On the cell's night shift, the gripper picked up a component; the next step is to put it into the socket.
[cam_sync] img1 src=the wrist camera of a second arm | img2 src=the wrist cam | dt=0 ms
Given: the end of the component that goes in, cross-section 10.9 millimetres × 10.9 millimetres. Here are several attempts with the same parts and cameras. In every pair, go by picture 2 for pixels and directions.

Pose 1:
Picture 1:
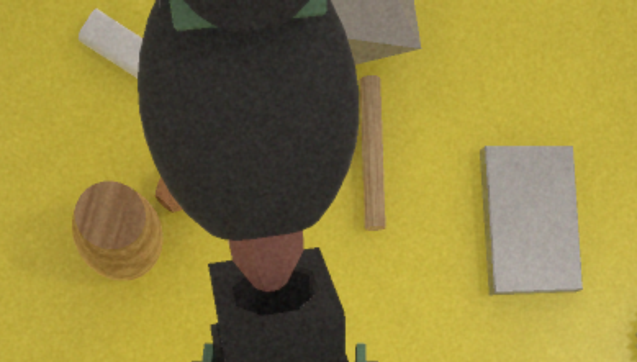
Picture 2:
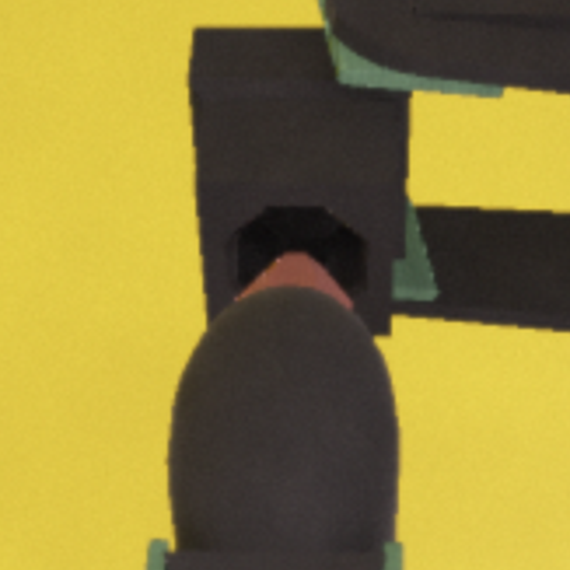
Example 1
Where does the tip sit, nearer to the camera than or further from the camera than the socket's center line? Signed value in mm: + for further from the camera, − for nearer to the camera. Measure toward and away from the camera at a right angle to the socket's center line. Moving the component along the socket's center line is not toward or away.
0.4
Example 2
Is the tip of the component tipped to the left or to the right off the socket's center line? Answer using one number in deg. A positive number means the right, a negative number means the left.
0
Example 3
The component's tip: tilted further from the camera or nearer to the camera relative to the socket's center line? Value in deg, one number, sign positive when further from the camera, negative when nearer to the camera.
0
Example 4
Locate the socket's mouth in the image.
[297, 263]
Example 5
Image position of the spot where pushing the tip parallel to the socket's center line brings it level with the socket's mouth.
[296, 267]
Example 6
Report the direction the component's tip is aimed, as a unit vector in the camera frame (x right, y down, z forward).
[0.02, -0.82, 0.57]

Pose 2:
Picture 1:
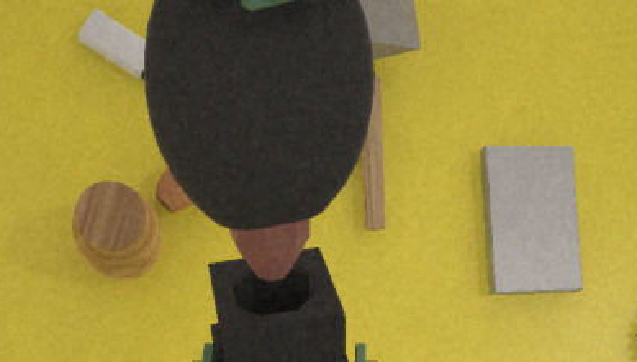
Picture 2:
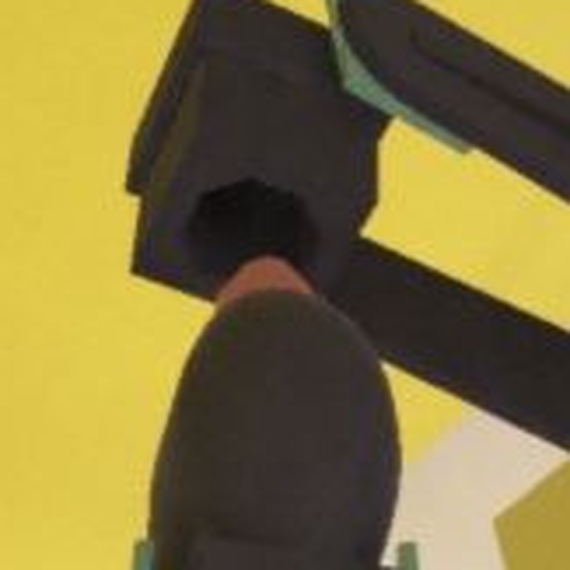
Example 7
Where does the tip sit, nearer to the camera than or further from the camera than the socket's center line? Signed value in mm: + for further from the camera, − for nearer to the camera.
0.8
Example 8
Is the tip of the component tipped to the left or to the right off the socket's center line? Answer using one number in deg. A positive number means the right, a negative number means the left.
-3
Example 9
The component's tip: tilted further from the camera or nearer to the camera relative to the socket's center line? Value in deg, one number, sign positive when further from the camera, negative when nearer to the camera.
1
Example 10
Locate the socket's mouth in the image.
[250, 239]
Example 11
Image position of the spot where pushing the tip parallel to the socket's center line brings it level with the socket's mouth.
[269, 247]
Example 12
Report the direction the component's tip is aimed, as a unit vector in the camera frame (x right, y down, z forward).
[-0.03, -0.81, 0.58]

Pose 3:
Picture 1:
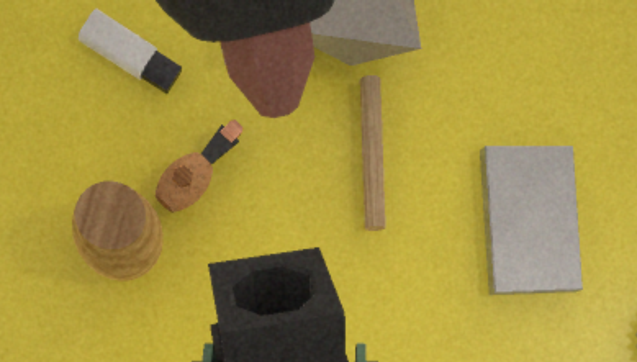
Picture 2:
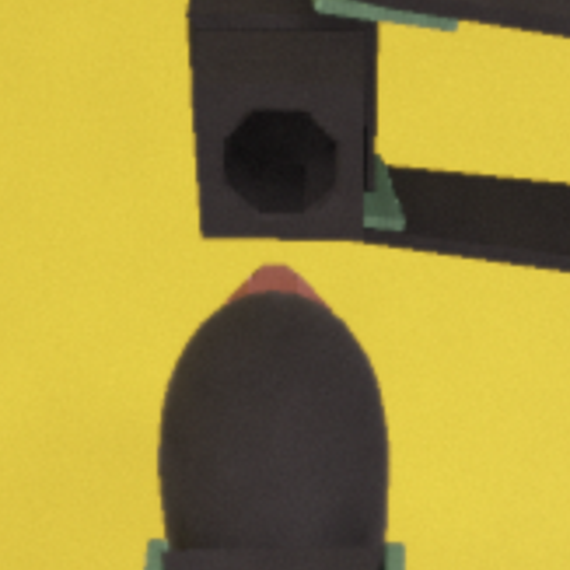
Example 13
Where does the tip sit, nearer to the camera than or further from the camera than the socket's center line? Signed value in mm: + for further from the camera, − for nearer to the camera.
-3.1
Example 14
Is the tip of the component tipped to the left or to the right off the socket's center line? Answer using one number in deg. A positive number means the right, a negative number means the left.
-3
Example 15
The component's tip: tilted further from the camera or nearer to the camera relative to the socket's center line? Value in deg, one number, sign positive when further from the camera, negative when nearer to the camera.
-6
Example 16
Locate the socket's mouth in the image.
[279, 165]
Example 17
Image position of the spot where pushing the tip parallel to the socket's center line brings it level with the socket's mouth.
[286, 140]
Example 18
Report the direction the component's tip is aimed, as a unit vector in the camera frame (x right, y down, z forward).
[-0.02, -0.80, 0.60]

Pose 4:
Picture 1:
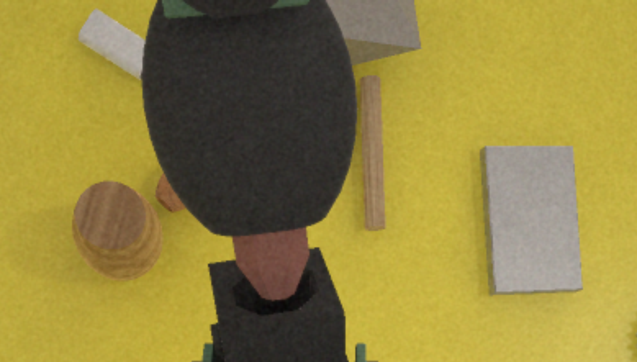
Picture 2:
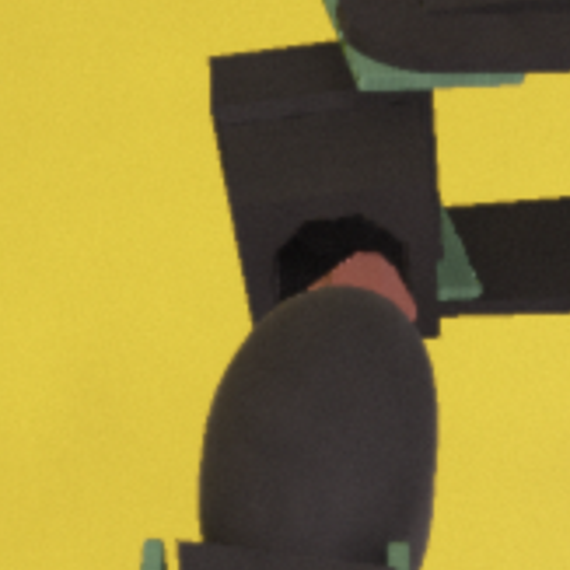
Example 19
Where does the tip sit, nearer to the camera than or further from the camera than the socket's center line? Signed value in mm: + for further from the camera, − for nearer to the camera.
-0.5
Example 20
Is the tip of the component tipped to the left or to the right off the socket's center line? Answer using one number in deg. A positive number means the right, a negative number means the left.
13
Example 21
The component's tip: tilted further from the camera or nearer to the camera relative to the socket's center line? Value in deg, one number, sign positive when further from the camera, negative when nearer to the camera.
-1
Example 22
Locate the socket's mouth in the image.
[340, 275]
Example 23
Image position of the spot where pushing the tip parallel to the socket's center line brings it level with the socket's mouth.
[367, 268]
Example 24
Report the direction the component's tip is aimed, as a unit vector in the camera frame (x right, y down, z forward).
[0.17, -0.82, 0.55]

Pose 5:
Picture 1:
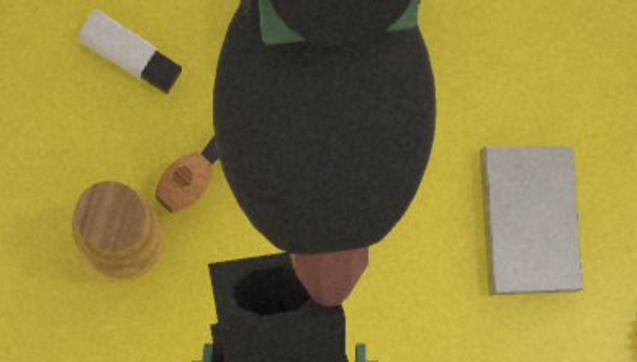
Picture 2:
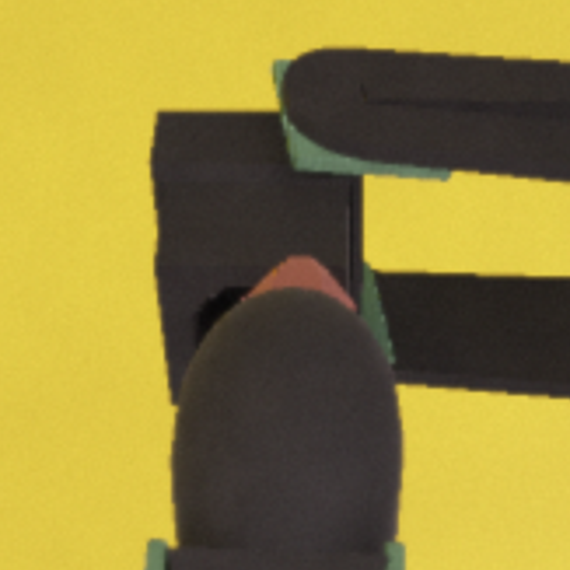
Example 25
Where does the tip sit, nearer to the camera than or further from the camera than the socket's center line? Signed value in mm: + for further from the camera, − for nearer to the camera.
-8.6
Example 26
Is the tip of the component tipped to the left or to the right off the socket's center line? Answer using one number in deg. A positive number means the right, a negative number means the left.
0
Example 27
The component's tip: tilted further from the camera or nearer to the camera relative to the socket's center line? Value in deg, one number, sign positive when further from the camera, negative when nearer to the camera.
0
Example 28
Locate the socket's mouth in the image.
[254, 339]
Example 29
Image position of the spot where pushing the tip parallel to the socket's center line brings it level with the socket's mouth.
[300, 276]
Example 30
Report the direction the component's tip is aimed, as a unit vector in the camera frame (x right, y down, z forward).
[0.03, -0.81, 0.58]

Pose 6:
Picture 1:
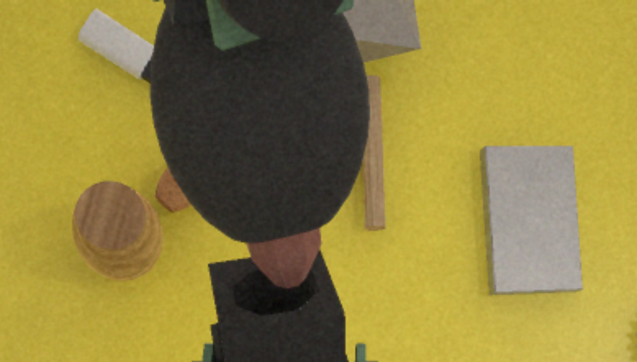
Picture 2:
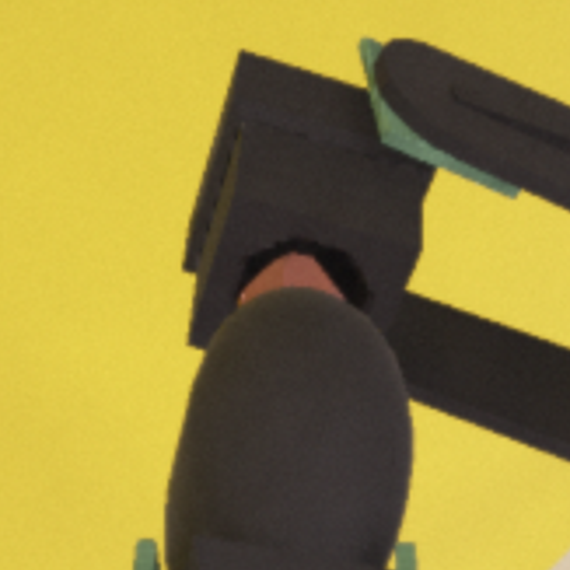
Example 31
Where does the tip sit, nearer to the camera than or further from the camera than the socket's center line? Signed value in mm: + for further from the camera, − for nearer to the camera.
-3.1
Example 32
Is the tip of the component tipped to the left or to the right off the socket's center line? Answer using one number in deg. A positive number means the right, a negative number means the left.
-1
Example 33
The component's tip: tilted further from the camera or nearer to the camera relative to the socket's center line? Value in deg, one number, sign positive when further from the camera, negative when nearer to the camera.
-4
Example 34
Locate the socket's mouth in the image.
[301, 299]
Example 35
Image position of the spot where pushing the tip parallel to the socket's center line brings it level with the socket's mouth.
[296, 272]
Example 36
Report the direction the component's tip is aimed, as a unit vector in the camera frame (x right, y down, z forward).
[0.02, -0.82, 0.58]
